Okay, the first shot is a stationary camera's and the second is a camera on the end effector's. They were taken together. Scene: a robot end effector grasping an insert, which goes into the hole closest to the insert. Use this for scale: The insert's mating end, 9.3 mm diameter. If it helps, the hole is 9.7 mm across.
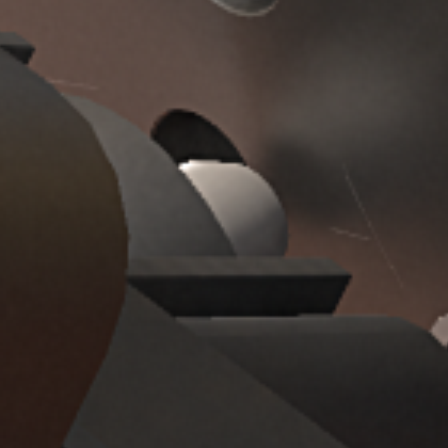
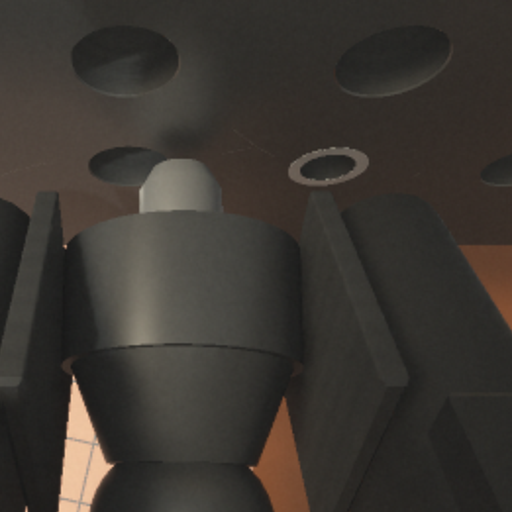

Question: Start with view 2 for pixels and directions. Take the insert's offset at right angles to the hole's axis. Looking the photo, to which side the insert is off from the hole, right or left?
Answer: Right
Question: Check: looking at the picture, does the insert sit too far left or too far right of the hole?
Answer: Too far right
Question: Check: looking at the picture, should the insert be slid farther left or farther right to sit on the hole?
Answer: Farther left
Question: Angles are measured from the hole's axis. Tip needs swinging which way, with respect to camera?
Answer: Toward the camera.
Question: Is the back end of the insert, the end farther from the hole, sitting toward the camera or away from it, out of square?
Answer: Toward the camera
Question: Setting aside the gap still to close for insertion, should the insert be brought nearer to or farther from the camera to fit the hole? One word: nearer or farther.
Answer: farther
